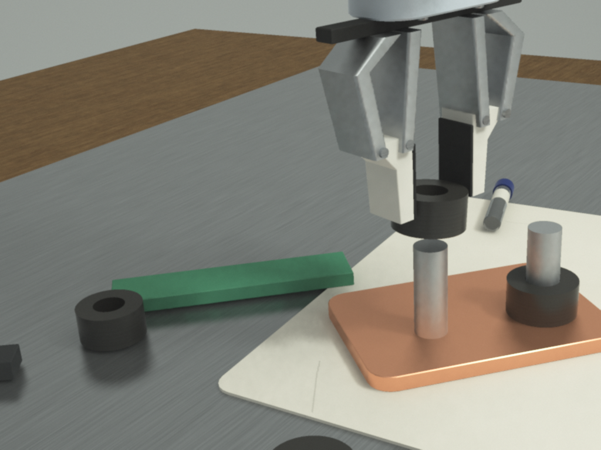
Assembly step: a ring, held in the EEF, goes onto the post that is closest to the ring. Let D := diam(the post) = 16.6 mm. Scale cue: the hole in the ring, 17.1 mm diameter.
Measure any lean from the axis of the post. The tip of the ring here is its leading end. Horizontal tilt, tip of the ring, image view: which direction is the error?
Left
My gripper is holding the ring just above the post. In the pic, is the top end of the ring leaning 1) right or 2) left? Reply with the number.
1
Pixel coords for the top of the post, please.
(430, 245)
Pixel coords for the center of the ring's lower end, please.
(428, 226)
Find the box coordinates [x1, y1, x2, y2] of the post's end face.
[413, 238, 447, 252]
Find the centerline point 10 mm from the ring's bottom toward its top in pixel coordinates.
(429, 206)
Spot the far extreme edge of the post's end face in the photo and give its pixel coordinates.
(430, 238)
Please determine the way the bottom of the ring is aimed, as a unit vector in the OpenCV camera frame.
[0.00, 0.94, 0.34]
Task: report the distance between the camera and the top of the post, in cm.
43.7 cm
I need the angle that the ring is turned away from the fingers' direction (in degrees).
4
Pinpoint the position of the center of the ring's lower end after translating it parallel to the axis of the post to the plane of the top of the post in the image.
(428, 245)
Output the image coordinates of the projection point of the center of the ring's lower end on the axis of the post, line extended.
(430, 226)
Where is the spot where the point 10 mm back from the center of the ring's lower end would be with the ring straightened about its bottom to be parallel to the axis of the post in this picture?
(428, 206)
